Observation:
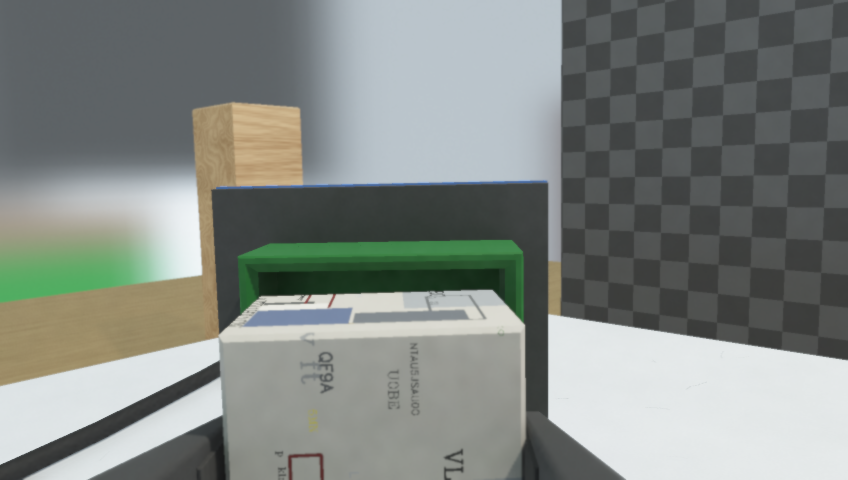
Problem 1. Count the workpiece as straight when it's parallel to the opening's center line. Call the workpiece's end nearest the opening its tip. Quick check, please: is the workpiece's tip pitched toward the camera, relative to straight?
No
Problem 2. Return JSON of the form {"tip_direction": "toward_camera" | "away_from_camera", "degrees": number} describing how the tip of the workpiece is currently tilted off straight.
{"tip_direction": "away_from_camera", "degrees": 1.8}
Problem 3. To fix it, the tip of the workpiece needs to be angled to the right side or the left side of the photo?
It needs to be angled to the right side.
